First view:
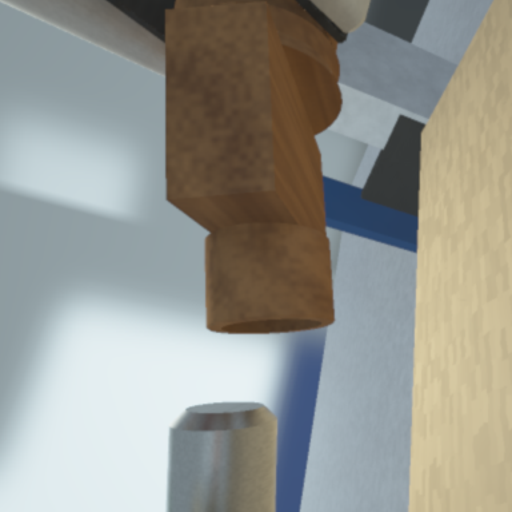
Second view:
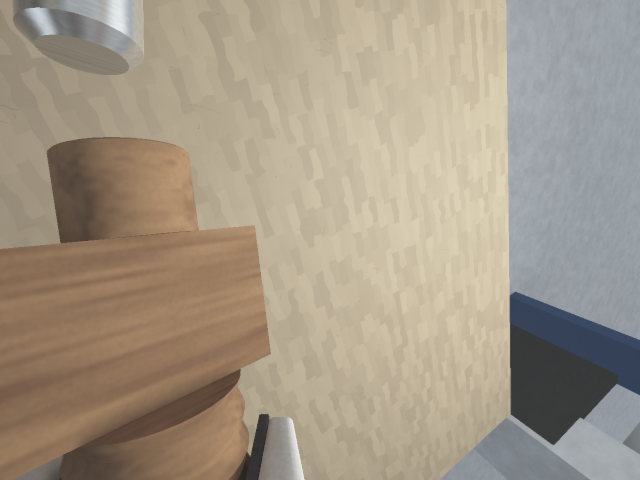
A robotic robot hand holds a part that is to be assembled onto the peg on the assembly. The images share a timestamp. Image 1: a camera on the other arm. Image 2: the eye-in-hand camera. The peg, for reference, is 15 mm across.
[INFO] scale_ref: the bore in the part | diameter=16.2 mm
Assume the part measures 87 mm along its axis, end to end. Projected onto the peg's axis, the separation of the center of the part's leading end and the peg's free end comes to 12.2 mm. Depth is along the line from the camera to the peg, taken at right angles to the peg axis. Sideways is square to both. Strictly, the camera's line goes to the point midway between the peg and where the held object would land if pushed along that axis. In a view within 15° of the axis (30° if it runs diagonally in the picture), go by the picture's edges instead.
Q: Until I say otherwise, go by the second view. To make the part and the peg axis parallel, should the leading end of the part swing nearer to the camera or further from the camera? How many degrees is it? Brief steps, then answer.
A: Leading end at (124, 154)
50 mm back along its center line: (164, 434)
If it were straight, that would be at (130, 436)
The difference has a component of 10.6 px nearer to the camera
At about 3.14 px/mm, that's 10.6 / 3.14 = 3.4 mm
Its rear end leans asin(3.4 / 50) = 4° that way, so its leading end points further from the camera
So: nearer, 4°
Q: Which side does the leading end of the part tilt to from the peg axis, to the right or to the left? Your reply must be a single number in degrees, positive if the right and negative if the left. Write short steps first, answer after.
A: Leading end at (124, 154)
50 mm back along its center line: (164, 434)
If it were straight, that would be at (130, 436)
The difference has a component of 33.7 px to the right
At about 6.63 px/mm, that's 33.7 / 6.63 = 5.1 mm
Its rear end leans asin(5.1 / 50) = 6° that way, so its leading end points to the left
So: -6
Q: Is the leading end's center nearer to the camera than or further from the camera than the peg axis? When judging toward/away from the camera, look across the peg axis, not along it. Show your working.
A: The second view: leading end at (124, 154), peg at (85, 57)
The first view: leading end at (273, 326), peg at (226, 406)
Let g be the gap along the axis, d the offset away from the second view's camera, and s the offset to the right in the second view
s ≈ 4.9 mm
In the second view it looks 13.7 mm out along the axis: 0.92 g + 0.38 d - 0.02 s = 13.7
In the first view it looks 7.0 mm across the axis (right is positive): 0.99 d + 0.13 s = 7.0
Solving: g = 12.3 mm, d = 6.4 mm
So: further
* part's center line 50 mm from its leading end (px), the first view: (261, 60)
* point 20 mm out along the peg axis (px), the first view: (230, 274)
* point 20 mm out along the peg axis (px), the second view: (88, 195)
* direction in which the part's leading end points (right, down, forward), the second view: [-0.12, -0.99, -0.05]
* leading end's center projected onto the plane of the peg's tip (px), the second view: (123, 82)
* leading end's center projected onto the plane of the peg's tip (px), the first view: (271, 400)
